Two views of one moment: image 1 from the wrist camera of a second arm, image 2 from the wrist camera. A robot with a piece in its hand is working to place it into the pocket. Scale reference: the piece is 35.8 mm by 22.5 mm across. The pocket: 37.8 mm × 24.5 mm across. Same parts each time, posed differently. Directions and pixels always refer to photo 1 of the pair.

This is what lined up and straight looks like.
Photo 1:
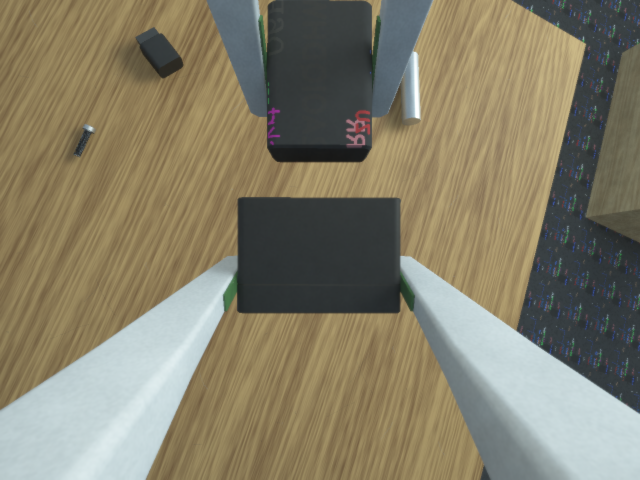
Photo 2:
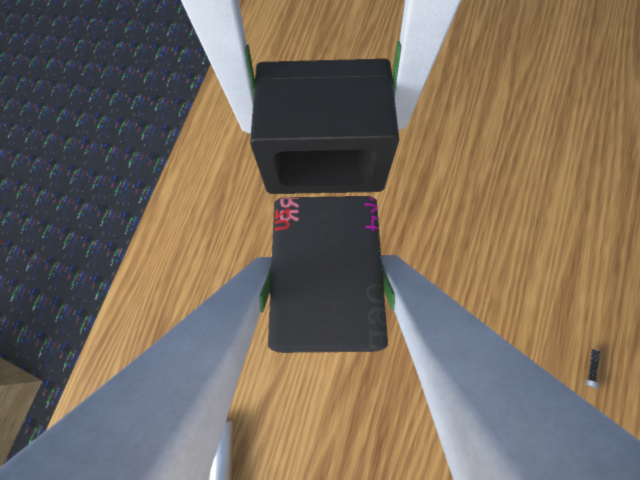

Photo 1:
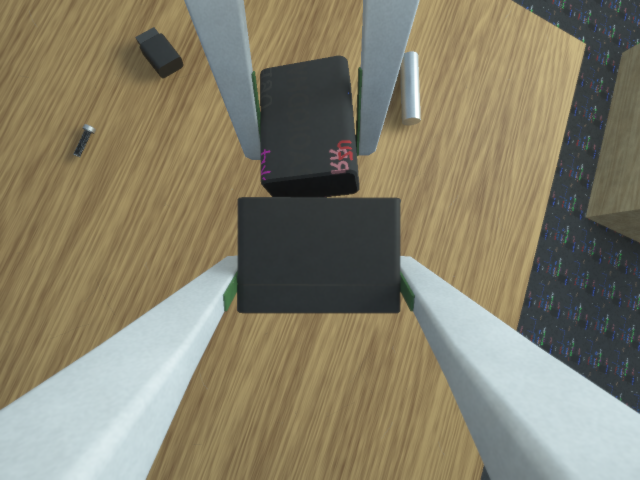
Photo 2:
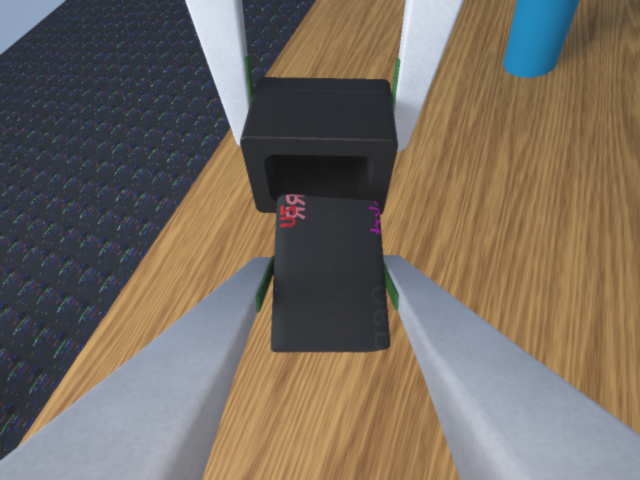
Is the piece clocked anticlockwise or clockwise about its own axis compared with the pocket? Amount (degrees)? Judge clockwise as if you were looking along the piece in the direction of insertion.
Clockwise, 10 degrees

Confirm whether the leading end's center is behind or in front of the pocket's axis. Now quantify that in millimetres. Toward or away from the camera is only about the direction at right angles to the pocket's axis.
Behind, 7.9 mm

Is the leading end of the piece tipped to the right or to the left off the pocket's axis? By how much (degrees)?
Right, 3 degrees

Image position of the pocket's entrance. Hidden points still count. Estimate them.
(319, 203)

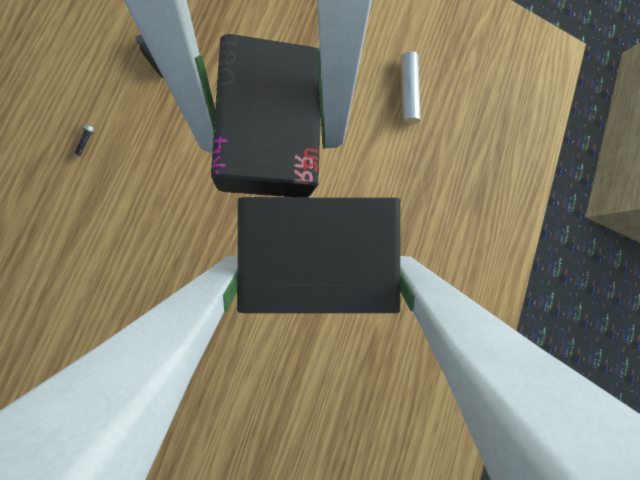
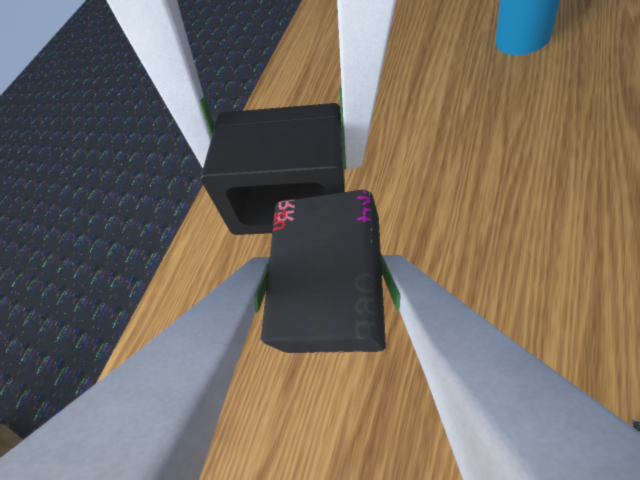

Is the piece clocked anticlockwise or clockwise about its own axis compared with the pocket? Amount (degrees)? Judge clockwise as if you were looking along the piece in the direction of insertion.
Anticlockwise, 10 degrees

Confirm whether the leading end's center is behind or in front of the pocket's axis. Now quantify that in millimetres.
In front, 0.3 mm

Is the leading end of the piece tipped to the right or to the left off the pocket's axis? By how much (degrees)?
Left, 2 degrees

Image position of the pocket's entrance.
(319, 203)

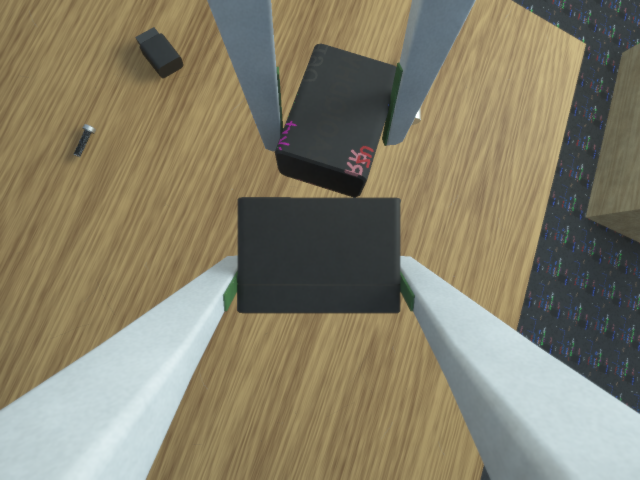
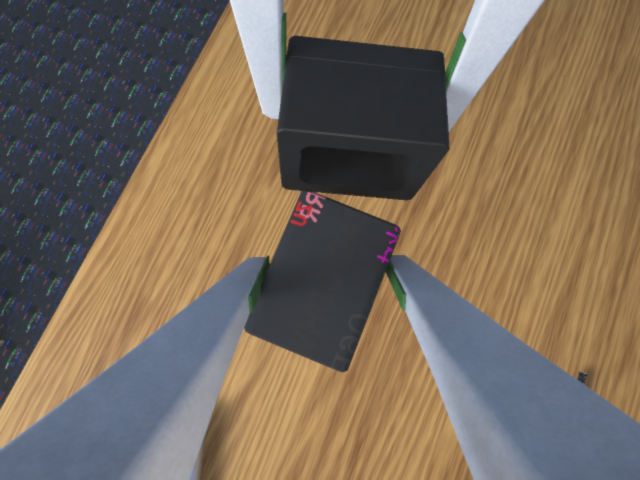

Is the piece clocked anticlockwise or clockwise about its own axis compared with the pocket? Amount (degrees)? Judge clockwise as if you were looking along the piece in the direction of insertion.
0 degrees

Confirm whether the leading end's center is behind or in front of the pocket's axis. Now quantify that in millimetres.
Behind, 9.5 mm

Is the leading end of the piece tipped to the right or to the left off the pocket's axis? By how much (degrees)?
Left, 17 degrees

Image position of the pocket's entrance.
(319, 203)

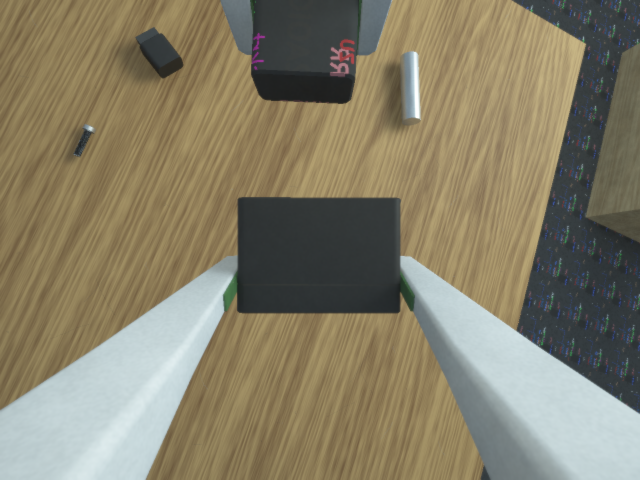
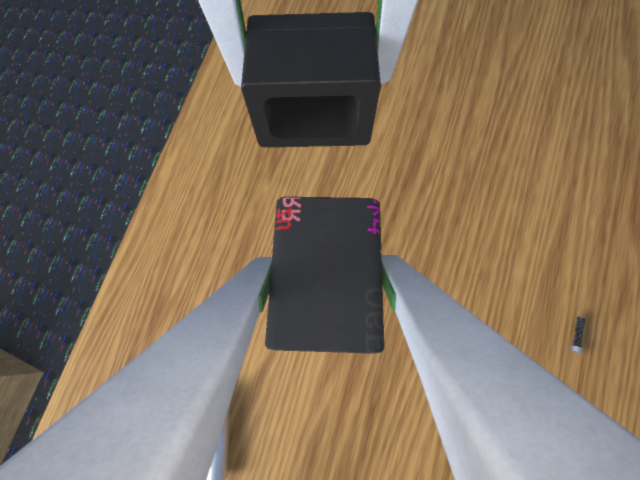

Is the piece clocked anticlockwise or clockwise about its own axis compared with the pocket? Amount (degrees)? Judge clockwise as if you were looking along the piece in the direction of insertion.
0 degrees

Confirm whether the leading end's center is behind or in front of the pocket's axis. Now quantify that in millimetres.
Behind, 0.3 mm

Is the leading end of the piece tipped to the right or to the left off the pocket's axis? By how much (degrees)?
Left, 2 degrees

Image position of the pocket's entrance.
(319, 203)

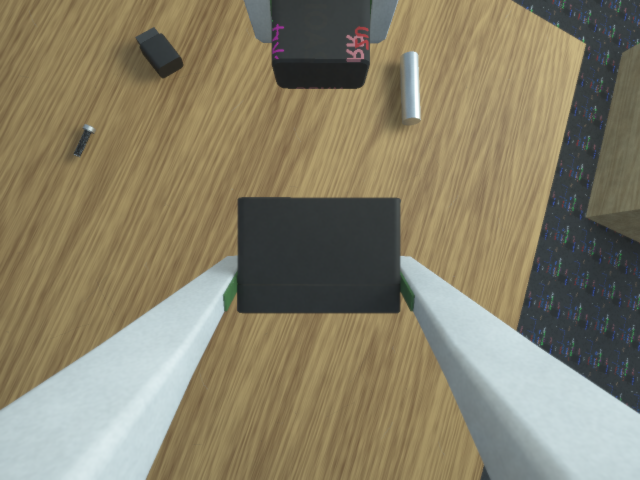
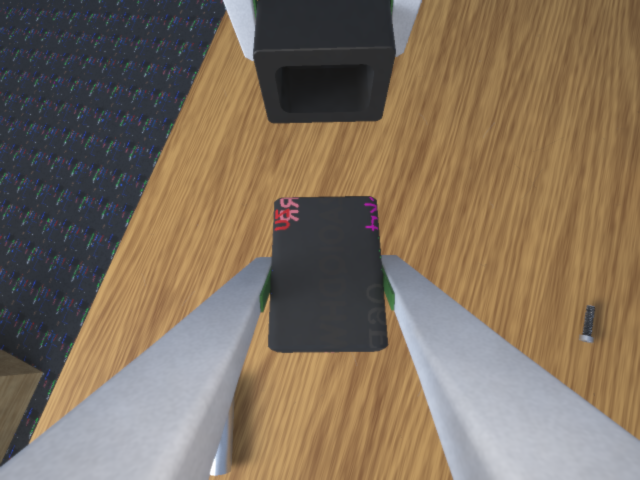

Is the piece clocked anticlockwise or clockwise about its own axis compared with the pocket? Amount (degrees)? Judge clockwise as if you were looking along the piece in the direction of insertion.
0 degrees

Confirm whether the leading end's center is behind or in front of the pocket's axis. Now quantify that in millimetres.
Behind, 7.2 mm

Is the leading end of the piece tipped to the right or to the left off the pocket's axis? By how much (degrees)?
0 degrees

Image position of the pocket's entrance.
(319, 203)
